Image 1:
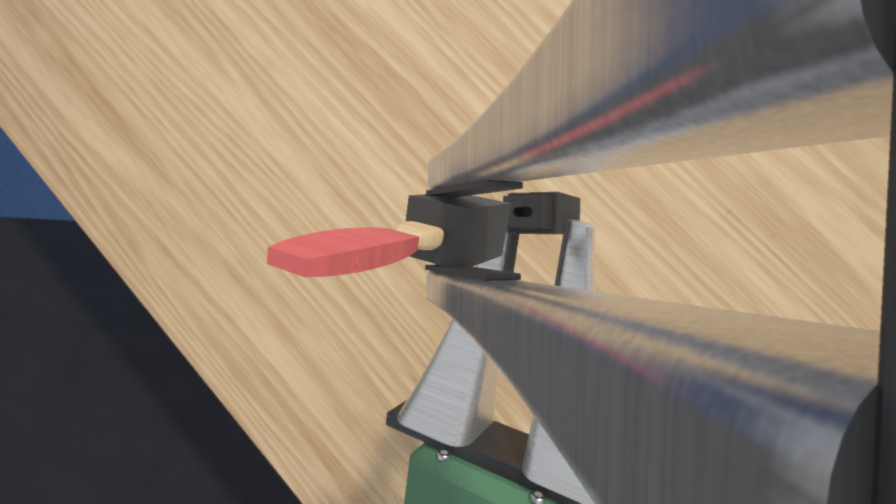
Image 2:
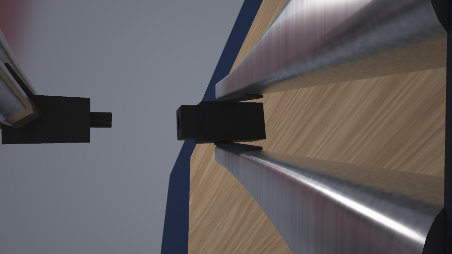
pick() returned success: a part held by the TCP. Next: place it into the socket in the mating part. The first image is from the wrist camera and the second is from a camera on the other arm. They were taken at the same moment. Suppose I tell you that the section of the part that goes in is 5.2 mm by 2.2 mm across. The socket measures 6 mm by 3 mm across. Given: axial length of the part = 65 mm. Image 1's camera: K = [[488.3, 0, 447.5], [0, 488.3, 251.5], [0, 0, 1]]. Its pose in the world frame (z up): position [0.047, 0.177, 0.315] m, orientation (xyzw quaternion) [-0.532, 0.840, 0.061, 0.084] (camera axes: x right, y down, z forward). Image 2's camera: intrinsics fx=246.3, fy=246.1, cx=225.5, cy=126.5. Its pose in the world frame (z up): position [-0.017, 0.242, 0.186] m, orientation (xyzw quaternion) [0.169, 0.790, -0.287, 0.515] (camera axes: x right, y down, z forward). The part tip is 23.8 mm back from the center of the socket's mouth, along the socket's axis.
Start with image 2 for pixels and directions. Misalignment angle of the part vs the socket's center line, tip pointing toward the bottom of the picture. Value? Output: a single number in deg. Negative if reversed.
+1.0
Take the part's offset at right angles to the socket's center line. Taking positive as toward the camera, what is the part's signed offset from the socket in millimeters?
+3.3 mm
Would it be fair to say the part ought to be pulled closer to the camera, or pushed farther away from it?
pushed
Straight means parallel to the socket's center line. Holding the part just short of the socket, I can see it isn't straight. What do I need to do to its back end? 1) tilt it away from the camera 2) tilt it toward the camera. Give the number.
1
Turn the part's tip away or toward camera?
toward
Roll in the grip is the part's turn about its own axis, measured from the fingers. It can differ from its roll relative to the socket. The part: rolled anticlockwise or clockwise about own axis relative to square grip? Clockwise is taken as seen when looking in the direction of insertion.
clockwise
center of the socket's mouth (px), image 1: [522, 211]
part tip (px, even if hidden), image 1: [490, 221]
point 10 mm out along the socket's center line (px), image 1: [509, 210]
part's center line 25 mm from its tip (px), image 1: [439, 231]
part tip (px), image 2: [111, 120]
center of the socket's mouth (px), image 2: [178, 123]
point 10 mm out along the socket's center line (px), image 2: [152, 123]
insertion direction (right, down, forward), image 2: [0.92, -0.01, 0.38]
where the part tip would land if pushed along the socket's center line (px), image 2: [180, 120]
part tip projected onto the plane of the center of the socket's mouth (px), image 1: [524, 223]
